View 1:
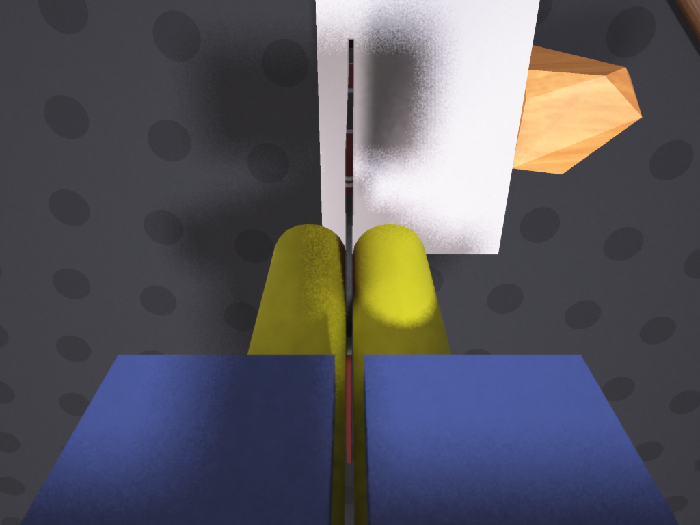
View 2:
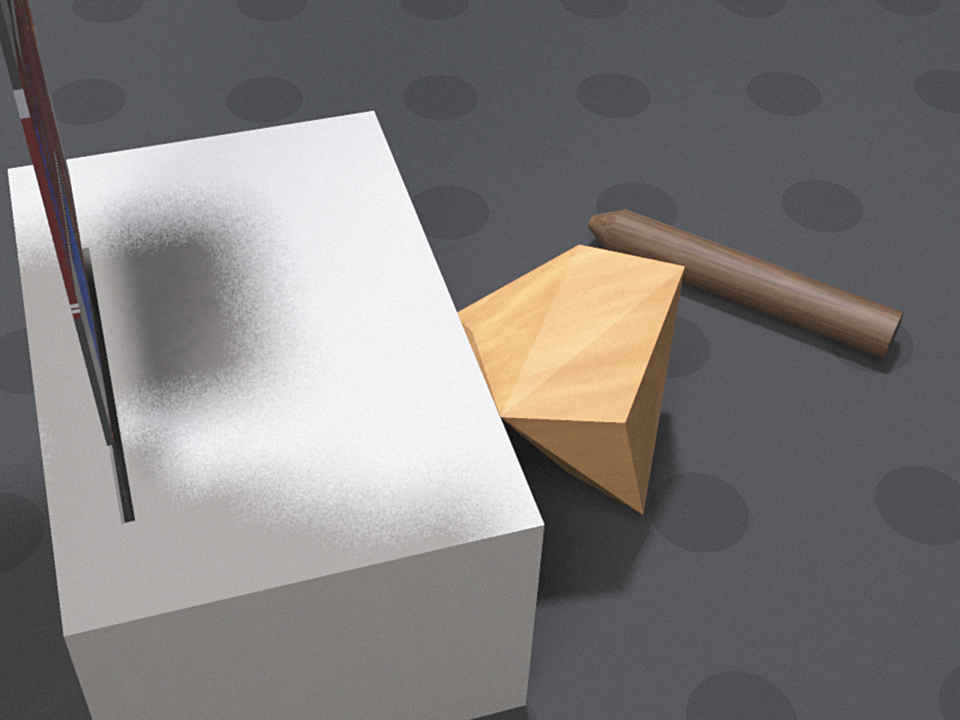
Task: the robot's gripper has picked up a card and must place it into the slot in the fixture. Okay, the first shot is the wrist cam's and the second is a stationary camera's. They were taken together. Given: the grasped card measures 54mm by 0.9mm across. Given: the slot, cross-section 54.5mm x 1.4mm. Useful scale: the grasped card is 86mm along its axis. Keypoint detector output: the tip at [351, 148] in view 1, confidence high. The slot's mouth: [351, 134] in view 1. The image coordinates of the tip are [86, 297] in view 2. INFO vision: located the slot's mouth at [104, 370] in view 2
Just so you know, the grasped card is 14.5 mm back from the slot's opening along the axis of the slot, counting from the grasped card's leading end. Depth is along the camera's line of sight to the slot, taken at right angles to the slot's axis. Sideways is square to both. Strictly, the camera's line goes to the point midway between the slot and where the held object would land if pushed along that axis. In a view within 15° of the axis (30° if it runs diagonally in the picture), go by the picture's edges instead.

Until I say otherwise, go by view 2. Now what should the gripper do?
It's lined up and straight, so guide it straight in.
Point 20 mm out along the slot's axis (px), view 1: [351, 155]
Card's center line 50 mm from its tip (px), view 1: [350, 226]
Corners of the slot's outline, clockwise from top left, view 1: [348, 42], [353, 42], [353, 211], [349, 211]
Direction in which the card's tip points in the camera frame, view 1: [0.01, -0.50, 0.87]
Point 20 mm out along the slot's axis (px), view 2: [79, 267]
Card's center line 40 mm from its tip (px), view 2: [23, 45]
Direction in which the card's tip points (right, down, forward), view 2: [-0.03, 0.69, 0.73]
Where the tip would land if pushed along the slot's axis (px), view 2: [104, 370]
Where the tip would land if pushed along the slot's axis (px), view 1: [351, 134]
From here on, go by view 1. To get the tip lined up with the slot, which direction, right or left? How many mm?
0 mm
